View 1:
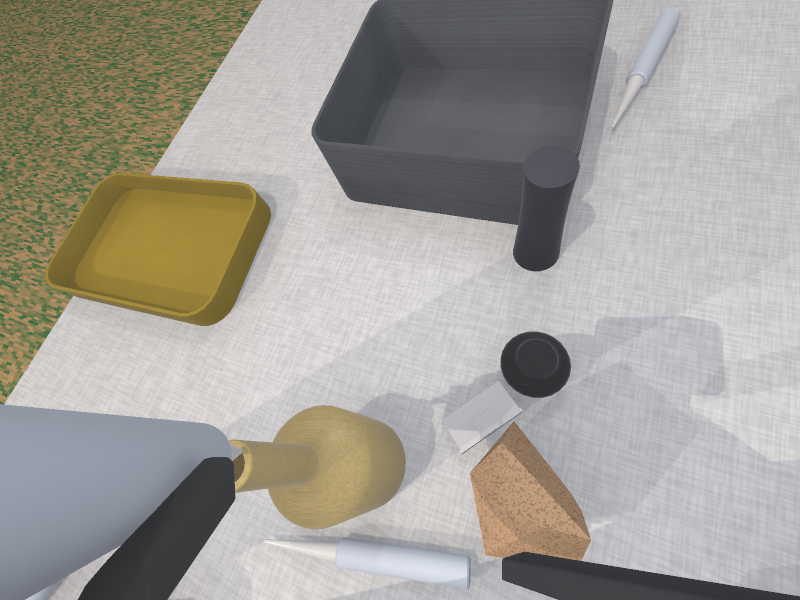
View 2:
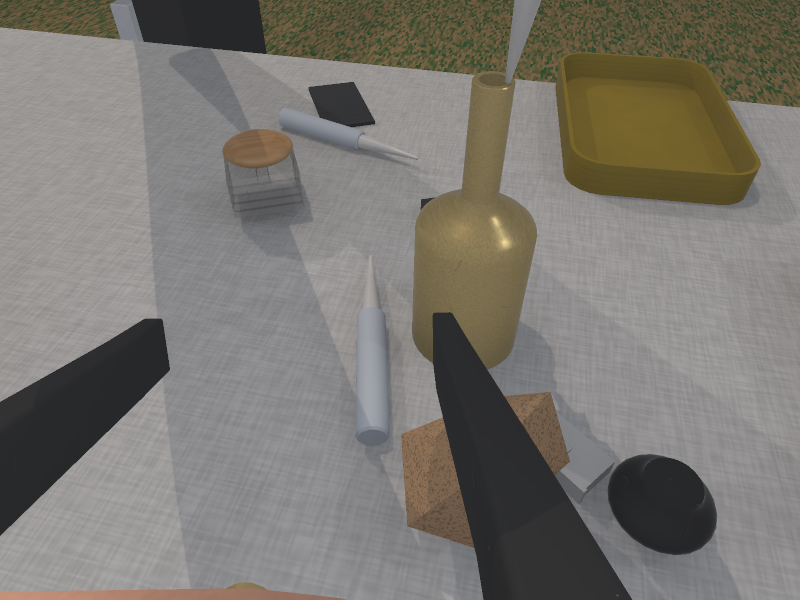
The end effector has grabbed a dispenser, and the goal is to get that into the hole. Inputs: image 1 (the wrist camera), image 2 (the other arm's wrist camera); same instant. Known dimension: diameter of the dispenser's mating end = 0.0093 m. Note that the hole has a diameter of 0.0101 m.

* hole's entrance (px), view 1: (229, 466)
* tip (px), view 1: (239, 451)
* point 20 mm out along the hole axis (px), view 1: (178, 467)
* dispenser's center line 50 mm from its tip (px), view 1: (184, 463)
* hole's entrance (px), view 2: (493, 79)
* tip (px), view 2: (507, 81)
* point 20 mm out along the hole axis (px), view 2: (501, 17)
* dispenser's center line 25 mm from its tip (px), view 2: (522, 21)
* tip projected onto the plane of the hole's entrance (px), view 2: (507, 82)
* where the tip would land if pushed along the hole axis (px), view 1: (240, 451)
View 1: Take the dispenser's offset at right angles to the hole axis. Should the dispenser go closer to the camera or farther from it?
Farther
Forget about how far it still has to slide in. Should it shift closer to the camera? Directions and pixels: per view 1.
No
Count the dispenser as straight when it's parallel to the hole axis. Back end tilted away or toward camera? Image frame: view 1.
toward
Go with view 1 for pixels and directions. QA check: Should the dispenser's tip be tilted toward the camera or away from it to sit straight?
The tip should be tilted 25° toward the camera.
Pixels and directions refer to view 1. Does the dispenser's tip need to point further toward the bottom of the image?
Yes
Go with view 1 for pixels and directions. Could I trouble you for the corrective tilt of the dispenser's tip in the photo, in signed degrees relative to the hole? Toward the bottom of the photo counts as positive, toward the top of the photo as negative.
+3°
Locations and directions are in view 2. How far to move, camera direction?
2 mm away from the camera.
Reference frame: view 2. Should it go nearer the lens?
No
